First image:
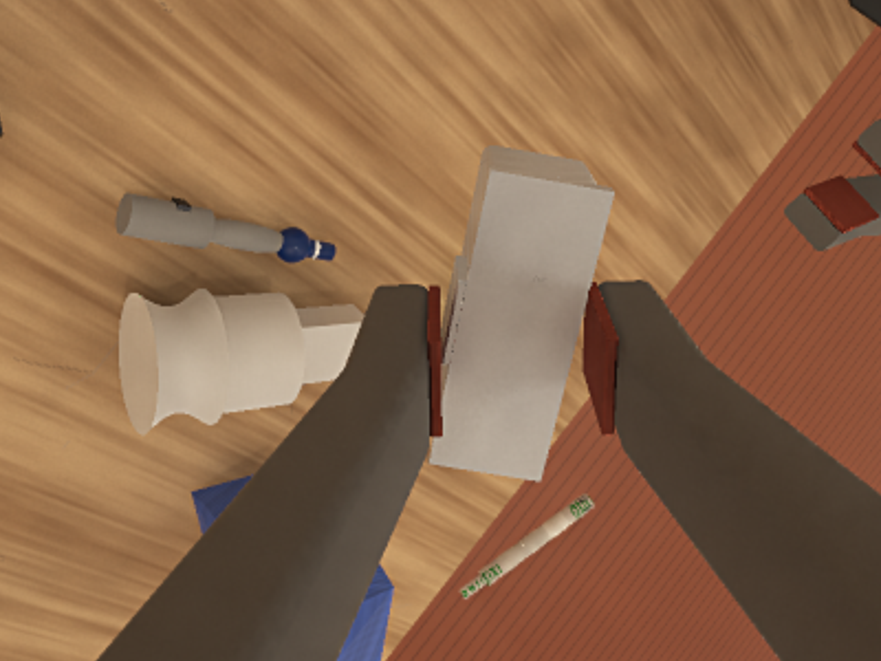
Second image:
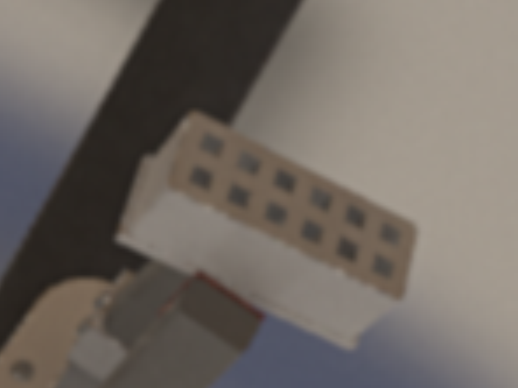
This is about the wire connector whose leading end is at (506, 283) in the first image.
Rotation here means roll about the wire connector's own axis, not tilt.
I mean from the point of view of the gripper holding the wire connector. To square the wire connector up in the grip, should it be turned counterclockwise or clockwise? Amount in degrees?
12° counterclockwise

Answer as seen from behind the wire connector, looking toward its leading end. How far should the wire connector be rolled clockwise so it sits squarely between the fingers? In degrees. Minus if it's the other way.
-12

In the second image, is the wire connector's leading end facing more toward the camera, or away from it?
toward
